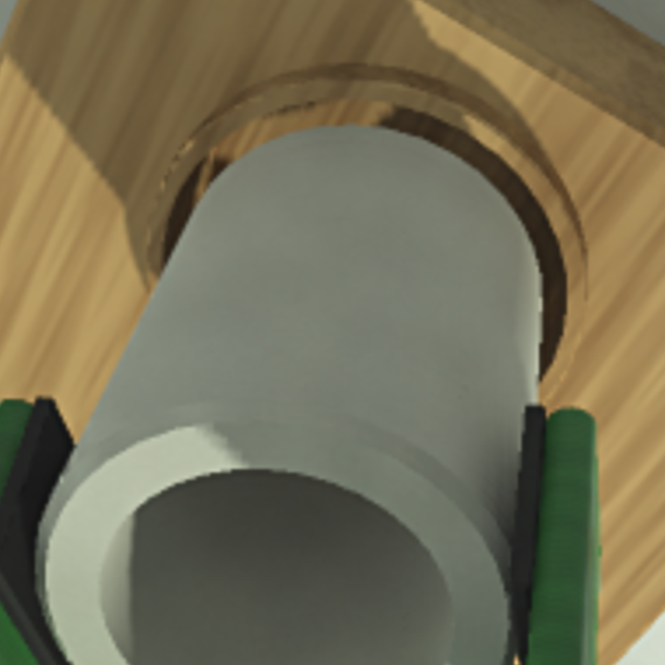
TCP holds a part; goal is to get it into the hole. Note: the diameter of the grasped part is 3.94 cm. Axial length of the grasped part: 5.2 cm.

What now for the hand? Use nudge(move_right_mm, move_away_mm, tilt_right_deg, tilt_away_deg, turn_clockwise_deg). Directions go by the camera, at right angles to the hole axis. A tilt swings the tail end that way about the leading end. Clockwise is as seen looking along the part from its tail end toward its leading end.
nudge(0.2, 0.6, -2, 1, 0)

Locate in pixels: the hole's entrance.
(362, 292)

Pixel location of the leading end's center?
(359, 296)

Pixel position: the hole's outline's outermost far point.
(312, 446)

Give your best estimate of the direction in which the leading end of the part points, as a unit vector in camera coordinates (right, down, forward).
[0.08, -0.56, 0.83]

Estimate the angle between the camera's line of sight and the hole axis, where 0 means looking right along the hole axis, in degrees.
31 degrees

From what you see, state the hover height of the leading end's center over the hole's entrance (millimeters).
1.9 mm

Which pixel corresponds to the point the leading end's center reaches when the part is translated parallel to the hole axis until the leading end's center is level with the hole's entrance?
(362, 287)

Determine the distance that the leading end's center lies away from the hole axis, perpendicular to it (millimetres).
0.6 mm
